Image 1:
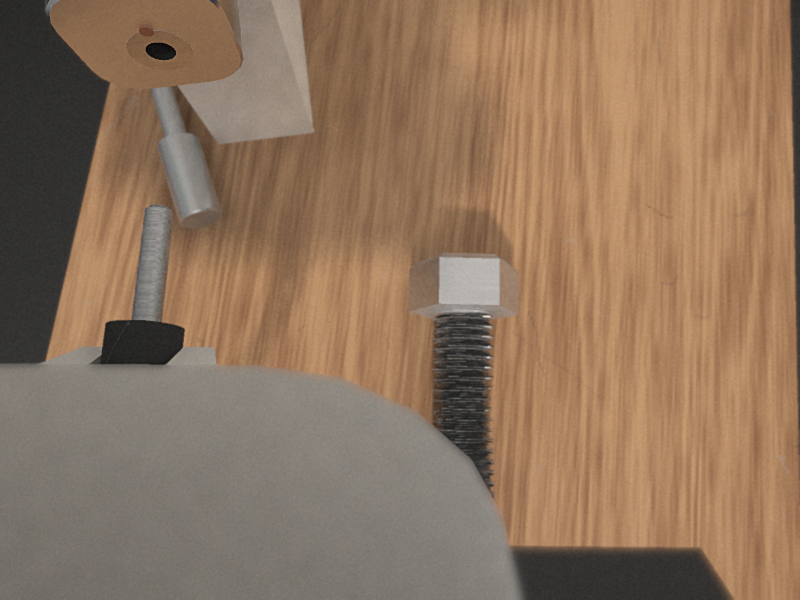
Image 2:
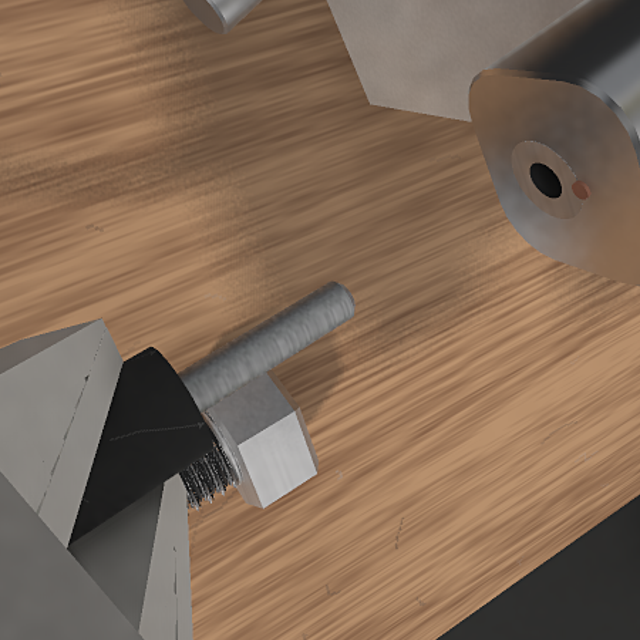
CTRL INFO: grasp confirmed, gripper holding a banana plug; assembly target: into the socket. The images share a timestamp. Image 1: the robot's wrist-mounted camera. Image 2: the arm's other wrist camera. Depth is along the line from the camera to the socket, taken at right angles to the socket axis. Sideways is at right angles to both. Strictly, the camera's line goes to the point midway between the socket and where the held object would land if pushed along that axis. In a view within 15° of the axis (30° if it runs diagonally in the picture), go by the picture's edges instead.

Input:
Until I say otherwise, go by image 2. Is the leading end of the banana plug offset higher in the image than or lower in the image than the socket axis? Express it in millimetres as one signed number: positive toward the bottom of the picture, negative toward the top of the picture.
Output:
-2.9
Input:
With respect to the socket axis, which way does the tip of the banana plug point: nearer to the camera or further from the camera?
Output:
further
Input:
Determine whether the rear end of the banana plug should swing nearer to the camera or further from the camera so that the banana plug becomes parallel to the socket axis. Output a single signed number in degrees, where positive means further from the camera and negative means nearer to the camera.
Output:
7
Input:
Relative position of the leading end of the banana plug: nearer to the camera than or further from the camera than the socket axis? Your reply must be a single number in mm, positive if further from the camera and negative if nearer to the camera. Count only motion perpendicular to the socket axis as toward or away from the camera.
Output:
0.4
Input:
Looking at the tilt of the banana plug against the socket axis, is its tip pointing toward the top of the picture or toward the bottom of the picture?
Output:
down
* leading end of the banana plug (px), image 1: (159, 208)
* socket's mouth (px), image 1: (160, 51)
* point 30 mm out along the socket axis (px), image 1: (171, 236)
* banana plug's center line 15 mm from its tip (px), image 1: (148, 306)
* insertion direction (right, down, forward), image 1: [-0.13, -0.97, 0.19]
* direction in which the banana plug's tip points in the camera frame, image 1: [0.01, -0.97, 0.23]
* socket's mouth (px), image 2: (545, 180)
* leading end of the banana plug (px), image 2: (345, 296)
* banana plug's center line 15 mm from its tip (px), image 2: (210, 380)
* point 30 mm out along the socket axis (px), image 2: (321, 355)
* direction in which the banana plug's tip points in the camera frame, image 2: [0.78, -0.46, 0.42]
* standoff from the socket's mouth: 24.6 mm
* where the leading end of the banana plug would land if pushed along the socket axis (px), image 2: (526, 159)
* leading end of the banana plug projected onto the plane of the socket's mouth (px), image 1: (152, 60)
